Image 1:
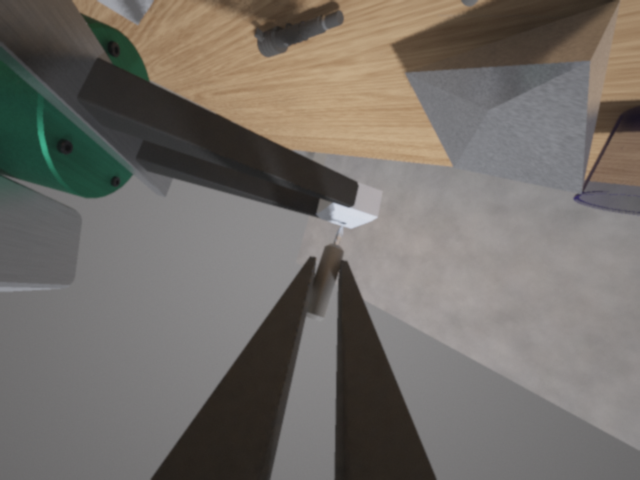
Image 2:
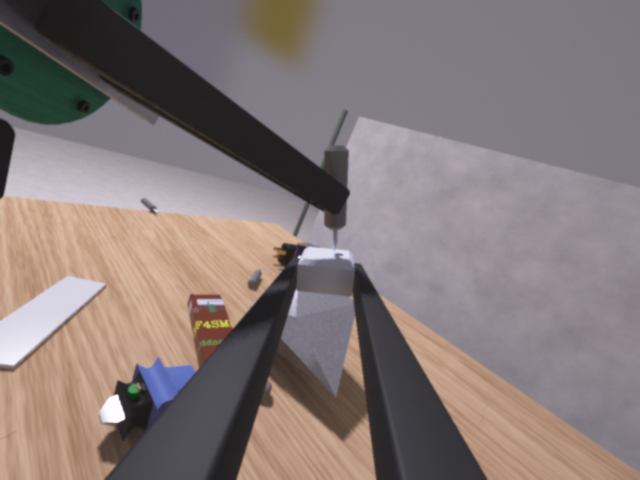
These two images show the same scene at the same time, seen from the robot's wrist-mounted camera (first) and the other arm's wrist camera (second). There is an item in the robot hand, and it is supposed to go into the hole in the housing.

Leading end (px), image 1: (342, 224)
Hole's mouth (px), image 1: (342, 222)
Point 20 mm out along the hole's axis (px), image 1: (334, 258)
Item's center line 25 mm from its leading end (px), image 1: (328, 268)
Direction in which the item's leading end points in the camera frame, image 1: [0.31, -0.91, 0.28]
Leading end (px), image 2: (334, 251)
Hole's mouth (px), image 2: (338, 254)
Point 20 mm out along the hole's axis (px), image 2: (342, 215)
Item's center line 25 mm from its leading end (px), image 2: (335, 202)
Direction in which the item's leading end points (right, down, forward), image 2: [0.00, 0.92, 0.38]
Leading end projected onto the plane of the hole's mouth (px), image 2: (334, 254)
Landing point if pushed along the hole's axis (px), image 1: (343, 221)
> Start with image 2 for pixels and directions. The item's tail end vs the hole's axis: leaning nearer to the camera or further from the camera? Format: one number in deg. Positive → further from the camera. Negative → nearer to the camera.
-7
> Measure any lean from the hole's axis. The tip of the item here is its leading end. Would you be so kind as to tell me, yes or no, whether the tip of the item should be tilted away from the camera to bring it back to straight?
No
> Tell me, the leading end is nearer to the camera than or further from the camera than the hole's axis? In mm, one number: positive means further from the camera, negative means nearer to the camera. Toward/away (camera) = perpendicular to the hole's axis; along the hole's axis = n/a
-0.7
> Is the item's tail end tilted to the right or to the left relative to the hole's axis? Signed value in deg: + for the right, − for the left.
-4
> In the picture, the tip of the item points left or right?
right
